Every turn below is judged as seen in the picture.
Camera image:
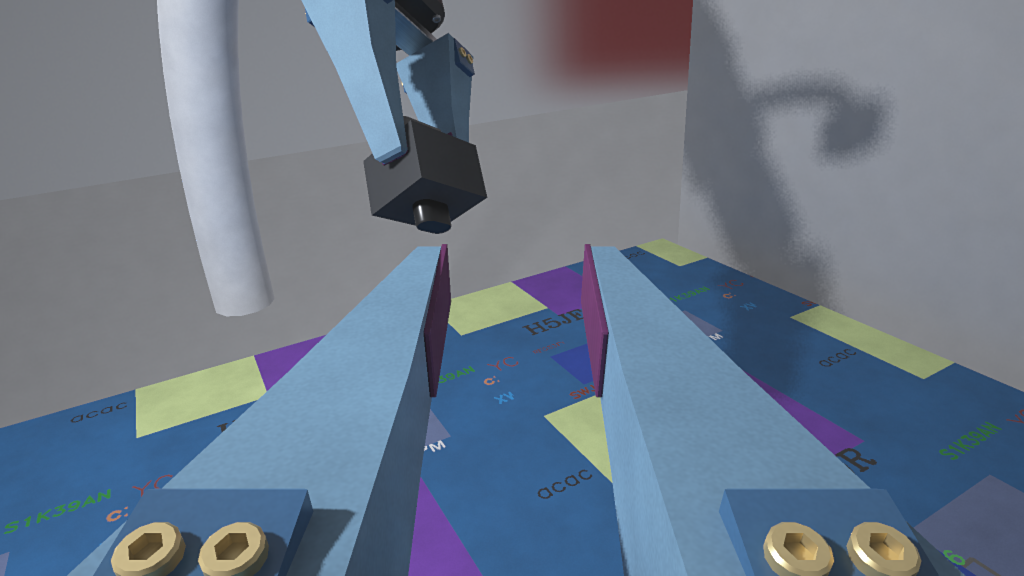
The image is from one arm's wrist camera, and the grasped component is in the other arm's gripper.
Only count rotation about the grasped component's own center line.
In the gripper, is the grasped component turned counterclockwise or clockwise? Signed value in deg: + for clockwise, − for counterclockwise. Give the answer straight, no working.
-15
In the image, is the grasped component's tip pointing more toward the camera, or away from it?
Toward
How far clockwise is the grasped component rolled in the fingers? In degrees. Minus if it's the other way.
-15
